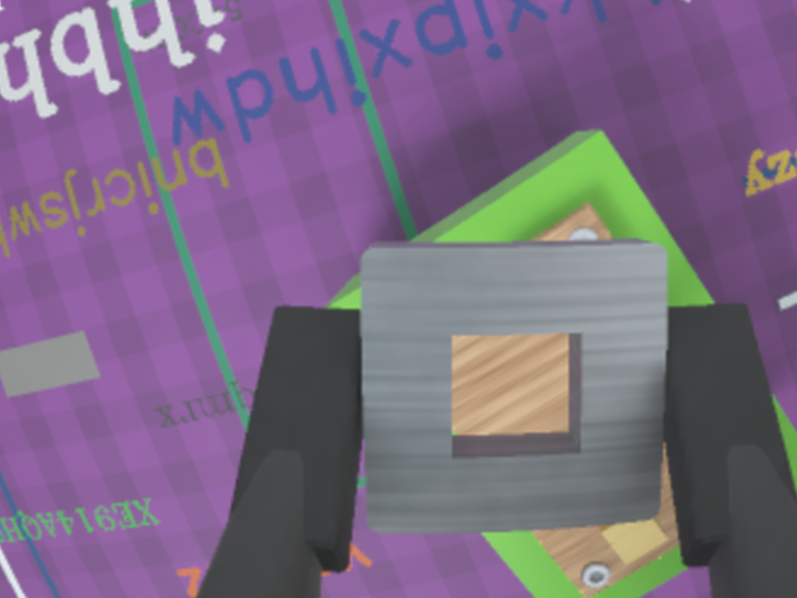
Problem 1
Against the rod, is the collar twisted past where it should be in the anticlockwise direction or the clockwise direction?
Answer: clockwise

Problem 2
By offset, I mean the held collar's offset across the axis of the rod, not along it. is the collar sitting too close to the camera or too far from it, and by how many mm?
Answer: too close to the camera, 38 mm

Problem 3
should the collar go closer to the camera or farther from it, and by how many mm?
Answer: farther from the camera, 38 mm

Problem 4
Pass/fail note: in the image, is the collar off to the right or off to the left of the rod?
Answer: Off to the left

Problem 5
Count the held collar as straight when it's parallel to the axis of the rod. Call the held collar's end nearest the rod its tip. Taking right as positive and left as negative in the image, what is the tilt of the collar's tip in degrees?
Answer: -5°

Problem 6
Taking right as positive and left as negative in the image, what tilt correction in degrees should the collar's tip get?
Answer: 5°

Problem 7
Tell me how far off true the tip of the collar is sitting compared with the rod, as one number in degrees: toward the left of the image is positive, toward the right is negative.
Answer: 5°
